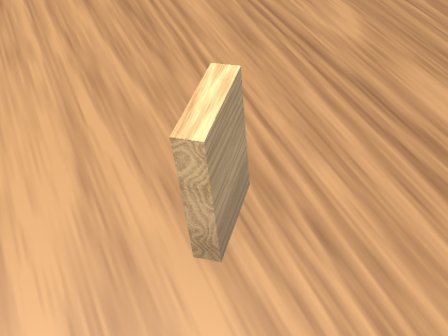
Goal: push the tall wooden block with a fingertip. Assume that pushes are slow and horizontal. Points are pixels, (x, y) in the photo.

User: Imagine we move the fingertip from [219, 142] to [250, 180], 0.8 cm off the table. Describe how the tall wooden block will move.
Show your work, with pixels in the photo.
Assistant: In the photo, it goes mostly down.
The center of mass is at [216, 165]. Projected to the push's height, it's at [221, 208].
The push's line passes right of the center of mass.
Pushing down, right of the center of mass, turns it clockwise.
Answer: It slides, and turns clockwise by about 10° (seen from above).
